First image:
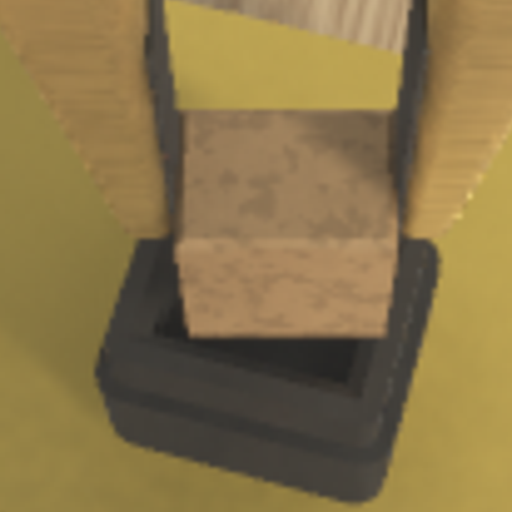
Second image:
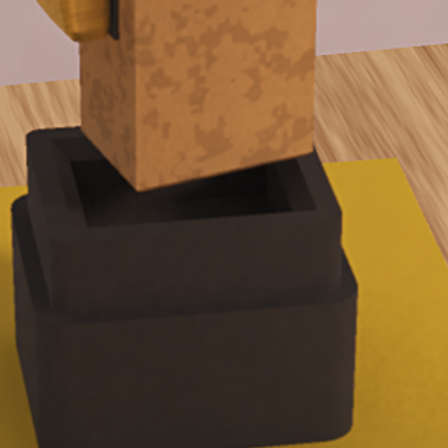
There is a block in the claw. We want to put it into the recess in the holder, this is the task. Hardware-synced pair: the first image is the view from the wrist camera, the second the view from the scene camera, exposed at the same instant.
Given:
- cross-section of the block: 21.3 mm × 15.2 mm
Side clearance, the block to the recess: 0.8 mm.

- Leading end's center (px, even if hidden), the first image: (286, 273)
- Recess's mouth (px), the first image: (269, 285)
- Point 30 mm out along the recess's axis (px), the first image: (265, 168)
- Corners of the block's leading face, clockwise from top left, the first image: (199, 218), (374, 218), (376, 331), (196, 331)
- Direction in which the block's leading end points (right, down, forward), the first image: [0.00, 0.27, 0.96]
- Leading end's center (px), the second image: (196, 146)
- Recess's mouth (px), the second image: (181, 173)
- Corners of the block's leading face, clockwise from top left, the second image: (89, 137), (249, 103), (303, 155), (140, 191)
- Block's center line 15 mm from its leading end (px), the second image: (196, 23)
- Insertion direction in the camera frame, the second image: [-0.03, 0.83, 0.56]
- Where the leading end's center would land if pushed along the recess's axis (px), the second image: (196, 169)
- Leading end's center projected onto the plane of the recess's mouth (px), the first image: (286, 283)
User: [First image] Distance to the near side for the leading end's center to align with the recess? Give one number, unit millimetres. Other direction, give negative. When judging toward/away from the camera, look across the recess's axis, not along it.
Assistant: 0
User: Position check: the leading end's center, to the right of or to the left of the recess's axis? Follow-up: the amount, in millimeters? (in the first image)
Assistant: Right, 2 mm
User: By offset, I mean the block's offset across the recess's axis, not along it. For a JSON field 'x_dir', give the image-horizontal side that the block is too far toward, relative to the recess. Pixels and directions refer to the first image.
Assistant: right
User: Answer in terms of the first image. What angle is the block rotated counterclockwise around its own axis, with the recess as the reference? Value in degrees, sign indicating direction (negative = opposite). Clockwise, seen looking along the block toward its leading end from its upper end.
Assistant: 16
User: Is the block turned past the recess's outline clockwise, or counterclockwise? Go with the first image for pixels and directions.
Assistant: counterclockwise
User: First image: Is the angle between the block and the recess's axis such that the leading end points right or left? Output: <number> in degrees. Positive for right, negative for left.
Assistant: 0
